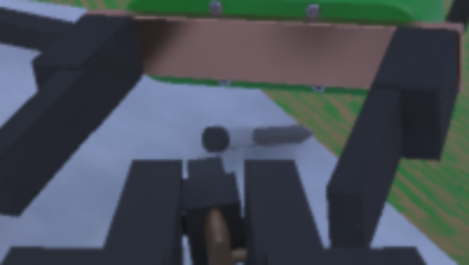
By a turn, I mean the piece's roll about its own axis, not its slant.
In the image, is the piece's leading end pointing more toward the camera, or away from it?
away
